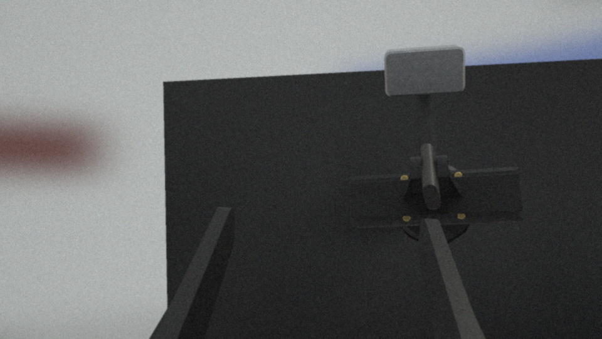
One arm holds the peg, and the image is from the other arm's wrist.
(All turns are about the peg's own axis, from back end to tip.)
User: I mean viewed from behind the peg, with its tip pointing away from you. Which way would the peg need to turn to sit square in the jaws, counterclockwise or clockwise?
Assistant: Counterclockwise
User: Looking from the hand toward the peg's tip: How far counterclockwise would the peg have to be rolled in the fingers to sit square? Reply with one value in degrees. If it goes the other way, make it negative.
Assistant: 9.8
